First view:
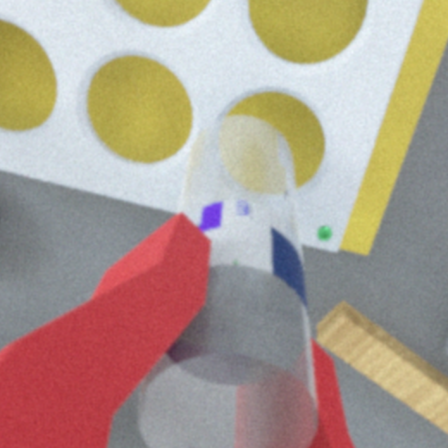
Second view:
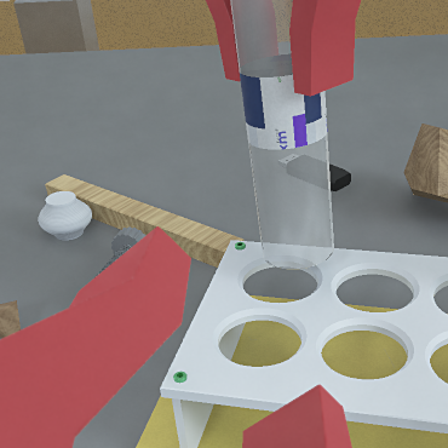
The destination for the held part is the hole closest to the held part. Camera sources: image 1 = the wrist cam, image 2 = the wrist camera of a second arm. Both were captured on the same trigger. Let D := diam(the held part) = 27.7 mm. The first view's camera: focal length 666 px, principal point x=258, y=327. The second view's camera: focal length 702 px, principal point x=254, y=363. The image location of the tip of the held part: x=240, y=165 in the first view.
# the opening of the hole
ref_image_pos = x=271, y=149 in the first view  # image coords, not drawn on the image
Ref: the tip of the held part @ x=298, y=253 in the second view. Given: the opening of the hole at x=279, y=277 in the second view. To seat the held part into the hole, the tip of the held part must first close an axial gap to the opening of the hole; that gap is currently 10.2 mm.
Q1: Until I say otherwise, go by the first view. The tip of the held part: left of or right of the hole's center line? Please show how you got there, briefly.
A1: Tip at x=240, y=165, hole at x=271, y=149
Gap along the axis ≈ 10.2 mm
Pushed straight in, it lands at x=244, y=152
Its miss has a component of 25.5 px left
Scale that way ≈ 3.64 px/mm
Offset = 25.5 / 3.64 = 7.0 mm
So: Left
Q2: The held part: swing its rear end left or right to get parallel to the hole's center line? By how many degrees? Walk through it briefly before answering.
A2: Tip at x=240, y=165
50 mm back along its center line: x=235, y=269
If it were straight, that would be at x=216, y=253
The difference has a component of 21.8 px right
At about 4.95 px/mm, that's 21.8 / 4.95 = 4.4 mm
Its rear end leans asin(4.4 / 50) = 5° that way, so its tip points left
So: Left, 5°
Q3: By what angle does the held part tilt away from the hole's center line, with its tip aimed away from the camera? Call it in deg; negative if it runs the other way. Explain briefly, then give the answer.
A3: If it were straight, the held part would be seen about 21° from end-on
It's seen about 24° from end-on
Its rear end leans 24 - 21 = 3° away from the camera, so its tip points toward the camera
So: -3
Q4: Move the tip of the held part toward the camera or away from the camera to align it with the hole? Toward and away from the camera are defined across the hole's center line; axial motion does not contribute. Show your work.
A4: The first view: tip at x=240, y=165, hole at x=271, y=149
The second view: tip at x=298, y=253, hole at x=279, y=277
Let g be the gap along the axis, d the offset away from the first view's camera, and s the offset to the right in the first view
s ≈ -7.0 mm
In the first view it looks 5.5 mm out along the axis: 0.33 g + 0.94 d + 0.05 s = 5.5
In the second view it looks 9.2 mm out along the axis: 0.83 g + 0.55 d + 0.11 s = 9.2
Solving: g = 10.3 mm, d = 2.6 mm
So: Toward
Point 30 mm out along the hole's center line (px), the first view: x=263, y=191
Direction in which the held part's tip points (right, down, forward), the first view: [0.00, -0.62, 0.79]
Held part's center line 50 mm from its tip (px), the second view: x=286, y=124
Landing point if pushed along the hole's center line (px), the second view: x=298, y=275
